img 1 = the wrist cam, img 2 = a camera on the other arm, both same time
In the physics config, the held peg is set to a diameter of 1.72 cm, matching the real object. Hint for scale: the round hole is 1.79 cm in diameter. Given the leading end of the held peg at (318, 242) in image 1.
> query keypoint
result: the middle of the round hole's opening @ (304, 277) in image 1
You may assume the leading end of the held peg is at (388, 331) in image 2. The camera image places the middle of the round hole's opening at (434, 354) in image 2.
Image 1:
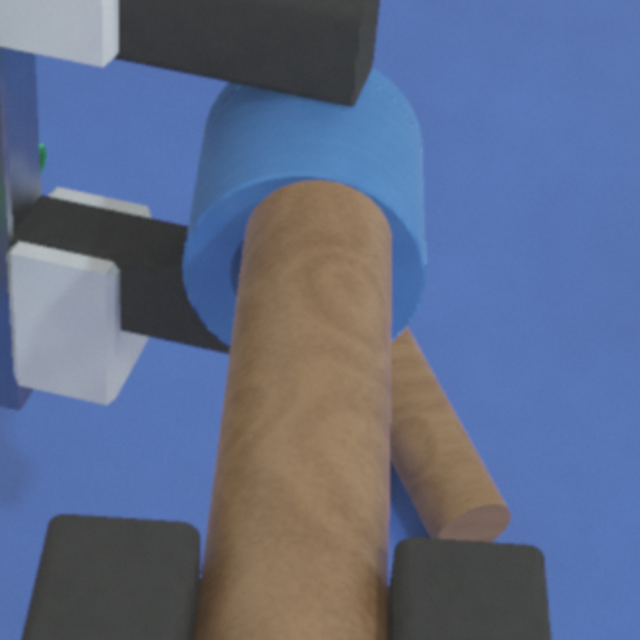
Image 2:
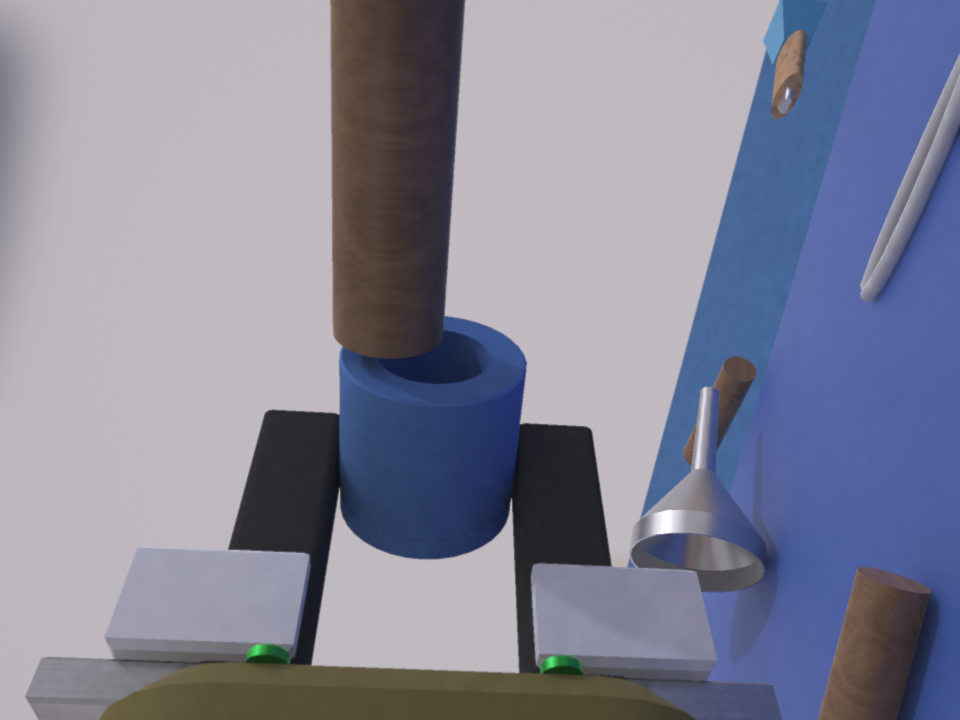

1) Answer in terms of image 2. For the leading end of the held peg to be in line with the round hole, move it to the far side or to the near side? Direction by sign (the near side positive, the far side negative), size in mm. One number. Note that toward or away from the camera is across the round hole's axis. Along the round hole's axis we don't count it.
1.5

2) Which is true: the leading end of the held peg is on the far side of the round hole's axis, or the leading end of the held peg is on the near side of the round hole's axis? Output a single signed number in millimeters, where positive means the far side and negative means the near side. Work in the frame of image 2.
1.5

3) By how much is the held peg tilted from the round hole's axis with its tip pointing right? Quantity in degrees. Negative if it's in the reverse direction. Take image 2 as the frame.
0

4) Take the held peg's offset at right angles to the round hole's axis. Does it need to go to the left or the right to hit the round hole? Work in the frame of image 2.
right

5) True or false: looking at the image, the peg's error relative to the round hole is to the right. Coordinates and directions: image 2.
False

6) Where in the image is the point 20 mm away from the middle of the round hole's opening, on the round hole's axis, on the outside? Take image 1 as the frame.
(297, 383)

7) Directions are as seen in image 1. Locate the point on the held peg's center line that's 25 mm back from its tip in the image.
(308, 380)

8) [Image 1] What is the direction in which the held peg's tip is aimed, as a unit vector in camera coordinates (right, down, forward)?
[0.02, -0.65, 0.76]

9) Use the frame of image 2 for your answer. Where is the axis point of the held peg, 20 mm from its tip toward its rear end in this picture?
(392, 208)

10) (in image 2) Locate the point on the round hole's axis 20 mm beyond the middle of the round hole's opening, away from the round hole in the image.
(440, 234)

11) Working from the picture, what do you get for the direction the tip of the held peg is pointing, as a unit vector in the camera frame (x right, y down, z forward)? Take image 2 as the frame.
[-0.08, 0.87, 0.49]

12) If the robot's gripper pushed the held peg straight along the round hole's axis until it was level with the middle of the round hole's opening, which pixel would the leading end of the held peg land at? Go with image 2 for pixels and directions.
(388, 348)

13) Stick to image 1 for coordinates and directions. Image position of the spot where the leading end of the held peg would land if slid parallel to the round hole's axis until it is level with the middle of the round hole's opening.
(319, 228)
